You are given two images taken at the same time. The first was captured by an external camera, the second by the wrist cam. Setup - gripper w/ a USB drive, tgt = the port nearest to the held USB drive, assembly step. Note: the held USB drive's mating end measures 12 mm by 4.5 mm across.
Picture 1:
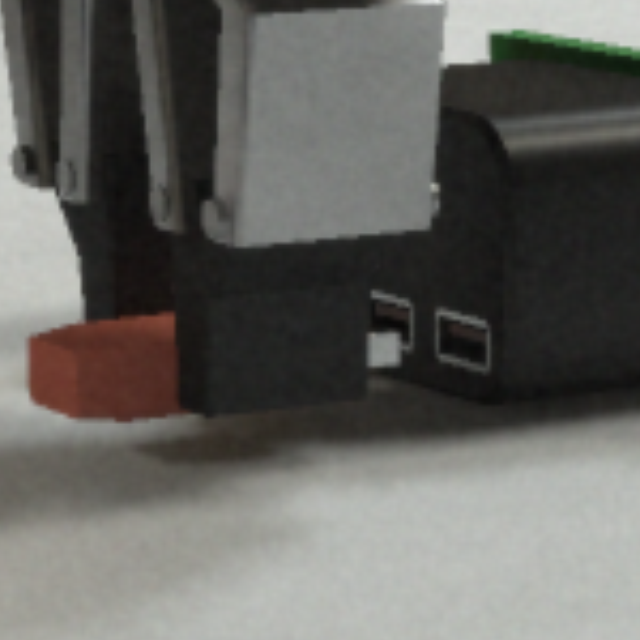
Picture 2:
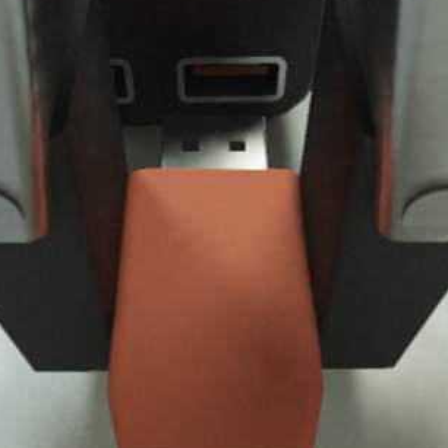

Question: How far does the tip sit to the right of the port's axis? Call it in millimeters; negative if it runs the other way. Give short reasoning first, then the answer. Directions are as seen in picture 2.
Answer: Tip at (214, 129), port at (231, 80)
Gap along the axis ≈ 10.5 mm
Pushed straight in, it lands at (210, 75)
Its miss has a component of 20.3 px left
Scale that way ≈ 7.61 px/mm
Offset = 20.3 / 7.61 = 2.7 mm
So: -2.7
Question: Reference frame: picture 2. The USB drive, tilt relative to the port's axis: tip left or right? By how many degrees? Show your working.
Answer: Tip at (214, 129)
30 mm back along its center line: (215, 335)
If it were straight, that would be at (226, 334)
The difference has a component of 11.2 px left
At about 10.38 px/mm, that's 11.2 / 10.38 = 1.1 mm
Its rear end leans asin(1.1 / 30) = 2° that way, so its tip points right
So: right, 2 deg
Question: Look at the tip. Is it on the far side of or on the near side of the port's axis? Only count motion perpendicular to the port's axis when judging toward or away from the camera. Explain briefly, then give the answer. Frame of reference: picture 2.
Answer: Picture 2: tip at (214, 129), port at (231, 80)
Picture 1: tip at (379, 341), port at (462, 340)
Let g be the gap along the axis, d the offset away from picture 2's camera, and s the offset to the right in picture 2
s ≈ -2.7 mm
In picture 2 it looks 5.4 mm out along the axis: 0.58 g + 0.81 d + 0.02 s = 5.4
In picture 1 it looks 10.4 mm out along the axis: 0.88 g + 0.06 d - 0.47 s = 10.4
Solving: g = 10.4 mm, d = -0.7 mm
So: near side
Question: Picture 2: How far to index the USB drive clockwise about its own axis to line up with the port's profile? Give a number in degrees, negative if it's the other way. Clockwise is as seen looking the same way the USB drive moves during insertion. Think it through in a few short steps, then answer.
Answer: Across its tip, its midline runs from (164, 128) to (263, 129)
Matched to the port, that would run from (164, 128) to (263, 129)
So it's rolled about 0°
So: 0
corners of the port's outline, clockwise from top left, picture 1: (438, 314), (486, 327), (487, 366), (439, 353)
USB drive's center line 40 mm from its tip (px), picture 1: (82, 374)
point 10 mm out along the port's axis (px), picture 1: (393, 349)
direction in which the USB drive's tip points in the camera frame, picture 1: [0.83, -0.12, 0.54]
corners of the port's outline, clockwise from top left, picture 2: (183, 63), (280, 62), (277, 95), (184, 97)
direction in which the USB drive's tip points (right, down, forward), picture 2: [-0.03, -0.83, 0.55]
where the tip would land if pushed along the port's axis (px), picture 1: (452, 332)
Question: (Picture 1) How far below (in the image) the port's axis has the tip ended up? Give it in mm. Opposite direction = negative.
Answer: -1.2
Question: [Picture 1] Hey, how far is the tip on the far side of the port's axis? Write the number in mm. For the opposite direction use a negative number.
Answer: 2.5
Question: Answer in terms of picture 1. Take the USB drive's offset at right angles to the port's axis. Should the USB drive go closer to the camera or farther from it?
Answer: Closer
